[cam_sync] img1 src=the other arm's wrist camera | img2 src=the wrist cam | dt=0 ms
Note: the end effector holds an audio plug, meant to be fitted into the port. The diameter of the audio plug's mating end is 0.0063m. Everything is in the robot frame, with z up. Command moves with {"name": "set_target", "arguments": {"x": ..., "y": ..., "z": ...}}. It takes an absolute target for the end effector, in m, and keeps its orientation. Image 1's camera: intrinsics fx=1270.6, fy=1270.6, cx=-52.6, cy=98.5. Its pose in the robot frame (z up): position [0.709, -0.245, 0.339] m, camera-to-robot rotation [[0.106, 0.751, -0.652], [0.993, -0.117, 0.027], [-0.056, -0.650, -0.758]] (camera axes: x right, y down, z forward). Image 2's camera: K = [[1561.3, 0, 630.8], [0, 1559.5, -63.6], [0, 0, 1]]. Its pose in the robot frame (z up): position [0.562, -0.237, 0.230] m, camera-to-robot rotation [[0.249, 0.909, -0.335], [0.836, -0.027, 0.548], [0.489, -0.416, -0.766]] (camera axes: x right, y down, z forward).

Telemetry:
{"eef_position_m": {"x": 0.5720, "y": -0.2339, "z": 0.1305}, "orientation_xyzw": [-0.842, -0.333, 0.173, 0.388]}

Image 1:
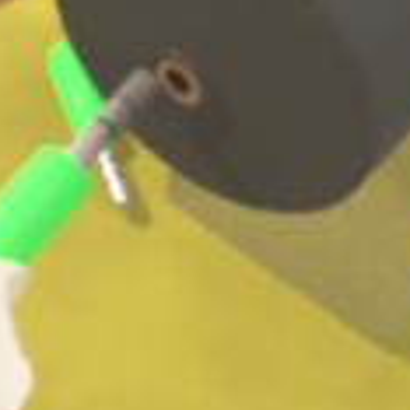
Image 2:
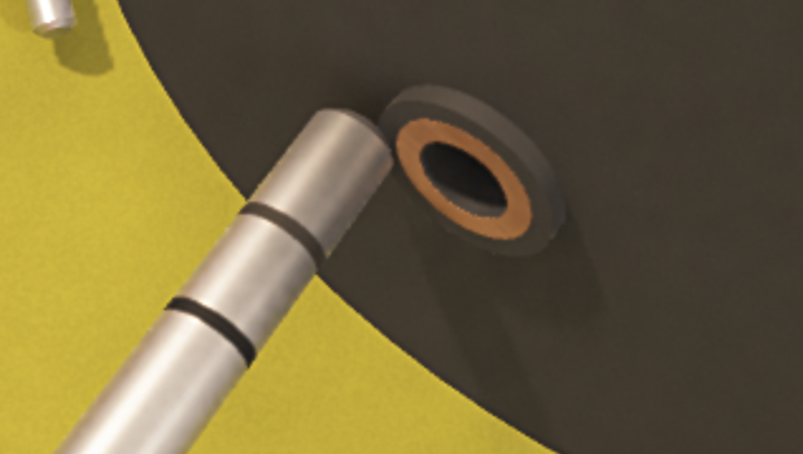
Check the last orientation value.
[-0.842, -0.333, 0.173, 0.388]

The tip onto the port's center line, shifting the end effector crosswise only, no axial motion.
{"name": "set_target", "arguments": {"x": 0.5775, "y": -0.2294, "z": 0.1345}}

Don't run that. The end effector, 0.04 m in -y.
{"name": "set_target", "arguments": {"x": 0.5720, "y": -0.2739, "z": 0.1305}}
